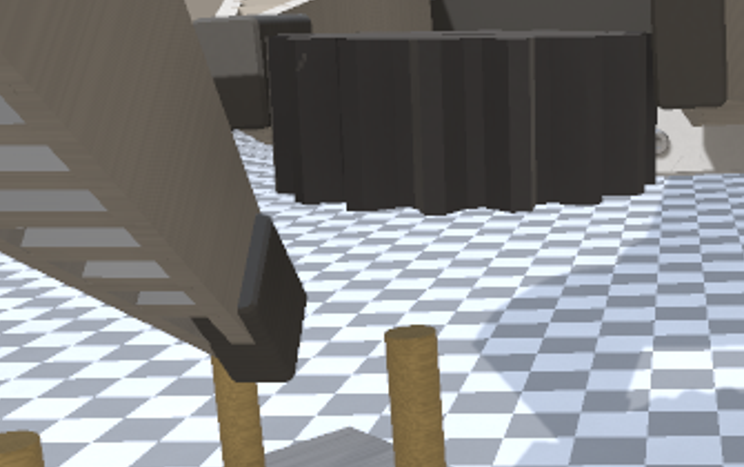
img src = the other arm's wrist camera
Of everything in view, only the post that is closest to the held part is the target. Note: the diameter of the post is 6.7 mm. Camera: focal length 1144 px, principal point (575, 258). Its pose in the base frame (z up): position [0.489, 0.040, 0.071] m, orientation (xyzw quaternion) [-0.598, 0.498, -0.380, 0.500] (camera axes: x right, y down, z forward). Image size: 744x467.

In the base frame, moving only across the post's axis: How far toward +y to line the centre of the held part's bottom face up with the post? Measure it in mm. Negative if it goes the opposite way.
+10.7

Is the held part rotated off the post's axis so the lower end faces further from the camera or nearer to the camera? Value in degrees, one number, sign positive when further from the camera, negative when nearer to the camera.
0

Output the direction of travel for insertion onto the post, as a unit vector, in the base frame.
[0.00, 0.00, -1.00]

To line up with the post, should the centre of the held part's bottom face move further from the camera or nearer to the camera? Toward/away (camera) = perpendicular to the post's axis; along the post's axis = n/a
further

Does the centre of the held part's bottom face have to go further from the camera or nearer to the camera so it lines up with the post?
further

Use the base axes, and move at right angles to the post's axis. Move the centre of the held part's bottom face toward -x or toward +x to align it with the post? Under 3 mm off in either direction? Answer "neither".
+x

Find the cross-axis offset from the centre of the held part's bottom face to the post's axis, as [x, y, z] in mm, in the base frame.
[4.6, 10.7, 0.0]

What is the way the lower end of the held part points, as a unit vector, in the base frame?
[0.00, 0.04, -1.00]

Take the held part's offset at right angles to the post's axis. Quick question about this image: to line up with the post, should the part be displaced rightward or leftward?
It should be displaced leftward.

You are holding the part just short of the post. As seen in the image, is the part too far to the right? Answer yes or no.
Yes

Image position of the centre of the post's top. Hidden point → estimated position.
(410, 331)

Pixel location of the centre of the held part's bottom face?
(468, 182)

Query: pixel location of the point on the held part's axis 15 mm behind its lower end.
(465, 54)

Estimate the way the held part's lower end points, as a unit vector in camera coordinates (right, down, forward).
[0.01, 0.98, 0.21]

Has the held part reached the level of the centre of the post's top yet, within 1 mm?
no

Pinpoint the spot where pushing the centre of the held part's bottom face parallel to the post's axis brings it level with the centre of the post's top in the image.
(478, 343)

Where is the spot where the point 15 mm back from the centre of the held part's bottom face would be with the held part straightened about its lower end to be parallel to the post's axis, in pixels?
(460, 54)

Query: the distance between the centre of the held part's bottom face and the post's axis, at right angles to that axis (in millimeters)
11.6 mm
